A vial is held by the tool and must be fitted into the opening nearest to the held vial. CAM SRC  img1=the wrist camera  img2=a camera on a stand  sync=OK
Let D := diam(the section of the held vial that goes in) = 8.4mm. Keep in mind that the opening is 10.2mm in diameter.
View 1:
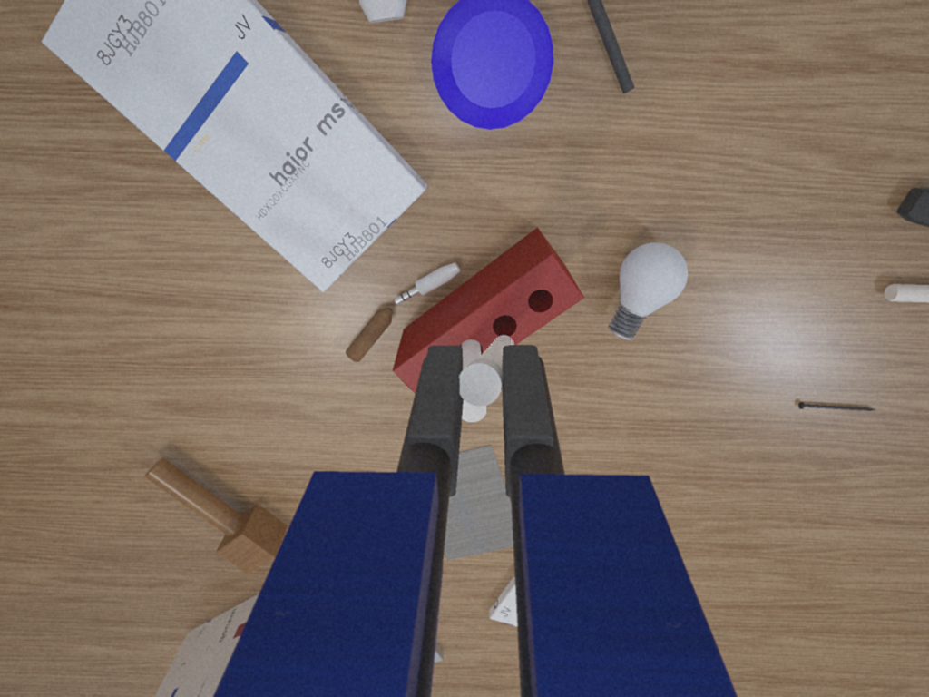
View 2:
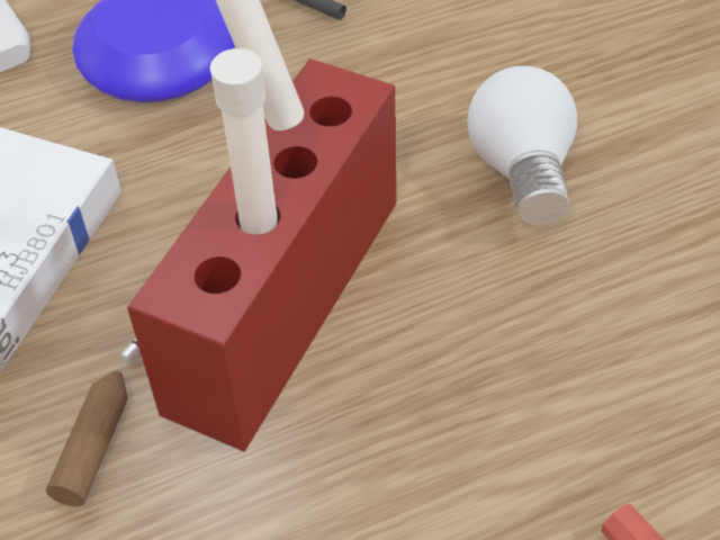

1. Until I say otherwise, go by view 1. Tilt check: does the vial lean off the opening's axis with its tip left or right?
right
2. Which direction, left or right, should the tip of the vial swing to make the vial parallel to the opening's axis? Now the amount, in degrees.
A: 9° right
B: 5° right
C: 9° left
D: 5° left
D
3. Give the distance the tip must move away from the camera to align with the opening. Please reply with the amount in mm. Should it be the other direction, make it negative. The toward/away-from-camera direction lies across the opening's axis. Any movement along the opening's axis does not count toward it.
-1.0
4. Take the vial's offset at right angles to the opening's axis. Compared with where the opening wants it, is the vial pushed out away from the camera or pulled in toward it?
Pushed out
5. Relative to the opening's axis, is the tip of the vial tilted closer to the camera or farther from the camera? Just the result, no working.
farther
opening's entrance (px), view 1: [504, 326]
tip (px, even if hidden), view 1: [503, 345]
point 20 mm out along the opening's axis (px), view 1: [508, 348]
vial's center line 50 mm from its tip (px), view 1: [492, 364]
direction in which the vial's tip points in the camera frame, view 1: [0.15, -0.12, 0.98]
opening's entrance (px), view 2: [295, 162]
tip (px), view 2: [287, 120]
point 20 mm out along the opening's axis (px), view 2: [289, 99]
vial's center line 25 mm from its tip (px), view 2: [246, 21]
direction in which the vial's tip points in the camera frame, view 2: [0.31, 0.76, 0.57]
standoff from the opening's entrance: 15.4 mm
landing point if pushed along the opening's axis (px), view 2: [292, 167]
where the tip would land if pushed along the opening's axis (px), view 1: [501, 329]
